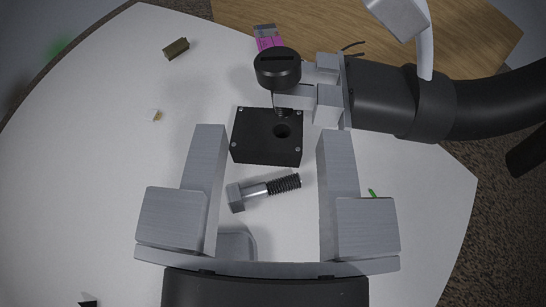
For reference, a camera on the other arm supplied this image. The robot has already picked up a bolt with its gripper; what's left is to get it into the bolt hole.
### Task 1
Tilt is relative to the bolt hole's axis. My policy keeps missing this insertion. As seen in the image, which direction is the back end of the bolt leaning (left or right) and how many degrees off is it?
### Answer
Left, 6.1 degrees
